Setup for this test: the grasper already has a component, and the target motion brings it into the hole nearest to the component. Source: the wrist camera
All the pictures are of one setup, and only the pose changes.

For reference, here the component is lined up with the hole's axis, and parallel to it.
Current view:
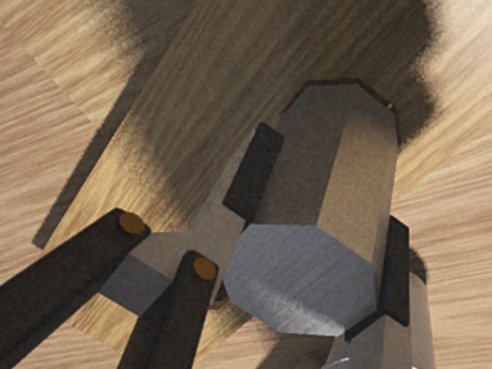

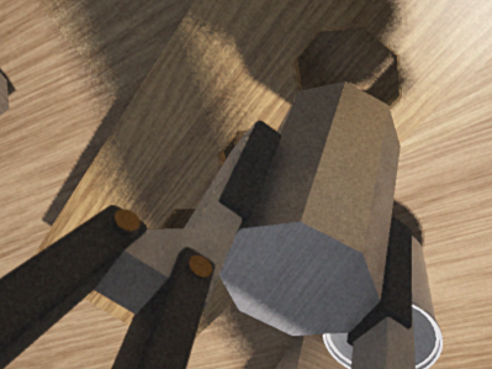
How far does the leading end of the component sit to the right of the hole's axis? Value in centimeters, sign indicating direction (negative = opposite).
+0.25
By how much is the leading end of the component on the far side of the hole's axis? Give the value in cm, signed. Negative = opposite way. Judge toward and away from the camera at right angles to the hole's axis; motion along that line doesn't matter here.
+0.55
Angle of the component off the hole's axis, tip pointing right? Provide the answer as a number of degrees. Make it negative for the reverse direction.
+1
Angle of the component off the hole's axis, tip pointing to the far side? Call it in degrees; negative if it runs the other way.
-4
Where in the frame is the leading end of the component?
(339, 136)
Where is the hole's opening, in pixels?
(346, 80)

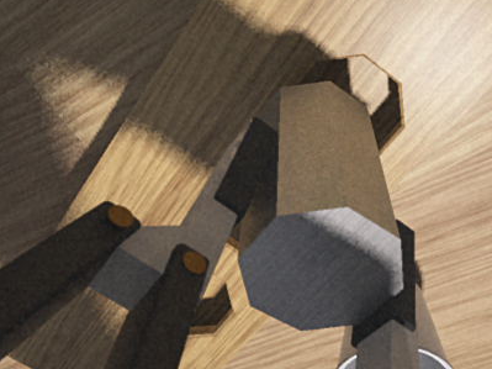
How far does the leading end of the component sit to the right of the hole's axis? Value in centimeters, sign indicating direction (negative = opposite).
-1.03
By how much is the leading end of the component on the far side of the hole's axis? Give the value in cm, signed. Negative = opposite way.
+0.41
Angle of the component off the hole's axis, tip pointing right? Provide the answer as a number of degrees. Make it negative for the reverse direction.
-6
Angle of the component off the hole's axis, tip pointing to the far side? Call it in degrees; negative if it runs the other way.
-7
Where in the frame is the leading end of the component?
(312, 135)
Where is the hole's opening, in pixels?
(346, 112)

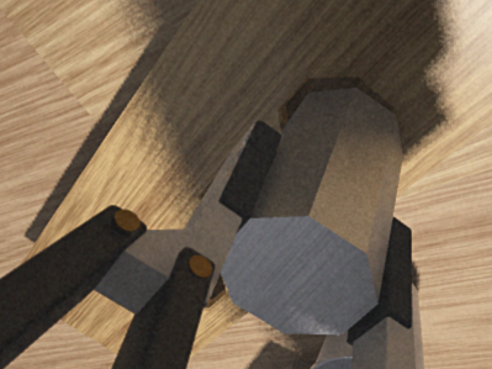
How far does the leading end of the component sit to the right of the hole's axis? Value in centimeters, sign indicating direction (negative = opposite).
+0.29
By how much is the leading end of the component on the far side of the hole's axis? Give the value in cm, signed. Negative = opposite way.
+0.07
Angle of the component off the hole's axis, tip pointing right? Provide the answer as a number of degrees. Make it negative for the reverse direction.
+1
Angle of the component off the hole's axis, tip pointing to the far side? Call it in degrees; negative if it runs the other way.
+1
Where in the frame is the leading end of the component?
(343, 141)
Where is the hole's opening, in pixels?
(337, 130)

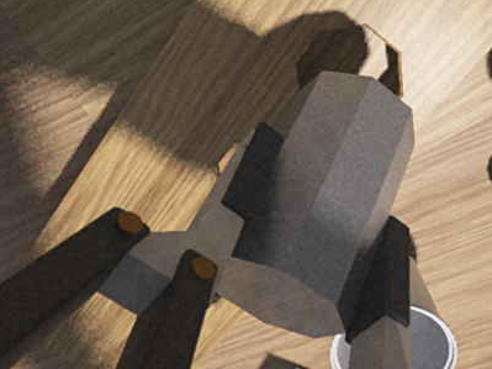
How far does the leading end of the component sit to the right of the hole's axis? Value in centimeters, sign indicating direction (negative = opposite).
+0.13
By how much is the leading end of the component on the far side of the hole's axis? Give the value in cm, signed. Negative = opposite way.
+0.28
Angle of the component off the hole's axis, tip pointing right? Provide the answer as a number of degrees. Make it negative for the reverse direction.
+23
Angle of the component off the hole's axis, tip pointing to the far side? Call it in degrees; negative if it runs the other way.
-27
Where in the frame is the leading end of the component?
(355, 118)
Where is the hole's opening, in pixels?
(348, 80)

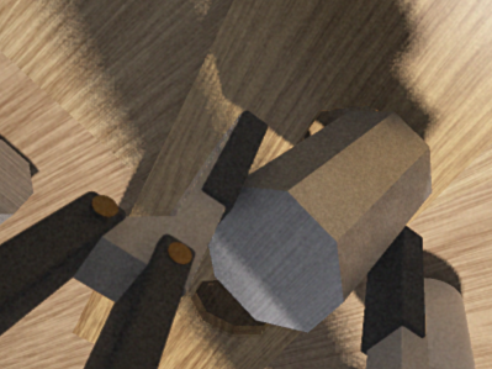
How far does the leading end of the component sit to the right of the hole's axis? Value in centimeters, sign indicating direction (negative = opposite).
+0.72
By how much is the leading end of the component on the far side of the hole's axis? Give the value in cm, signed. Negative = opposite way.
-0.33
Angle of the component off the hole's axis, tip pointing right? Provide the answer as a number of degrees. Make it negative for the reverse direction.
+19
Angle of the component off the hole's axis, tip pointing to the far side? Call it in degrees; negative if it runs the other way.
+10
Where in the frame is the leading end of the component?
(376, 166)
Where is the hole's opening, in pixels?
(356, 156)
